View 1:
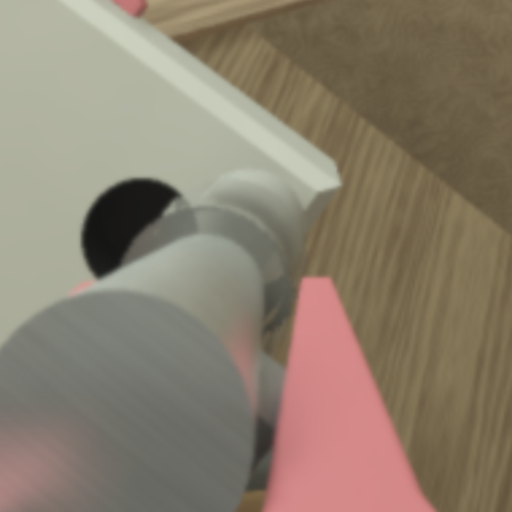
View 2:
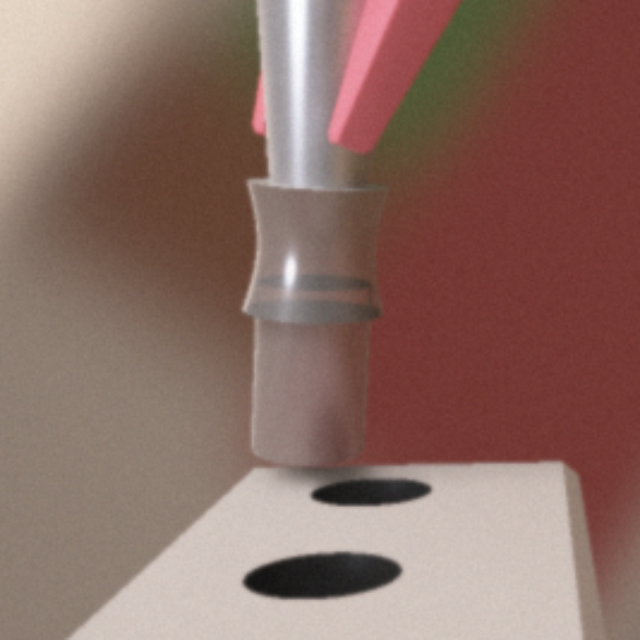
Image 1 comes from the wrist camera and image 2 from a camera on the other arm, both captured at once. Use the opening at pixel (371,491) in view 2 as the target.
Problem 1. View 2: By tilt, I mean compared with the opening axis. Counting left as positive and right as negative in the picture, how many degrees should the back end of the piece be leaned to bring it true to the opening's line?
3°
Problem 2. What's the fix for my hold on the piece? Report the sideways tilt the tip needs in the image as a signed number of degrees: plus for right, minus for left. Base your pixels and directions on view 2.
3°
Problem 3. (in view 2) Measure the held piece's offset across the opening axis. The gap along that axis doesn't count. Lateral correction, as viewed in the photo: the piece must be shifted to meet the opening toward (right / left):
Right
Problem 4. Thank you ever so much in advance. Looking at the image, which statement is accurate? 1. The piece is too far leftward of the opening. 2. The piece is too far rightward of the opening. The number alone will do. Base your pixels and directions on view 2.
1
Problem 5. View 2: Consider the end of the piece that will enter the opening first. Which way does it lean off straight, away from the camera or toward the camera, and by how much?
Away from the camera, 6°
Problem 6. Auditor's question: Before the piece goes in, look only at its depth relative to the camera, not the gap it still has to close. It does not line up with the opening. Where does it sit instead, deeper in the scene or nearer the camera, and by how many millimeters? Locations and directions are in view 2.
Deeper in the scene, 9.3 mm
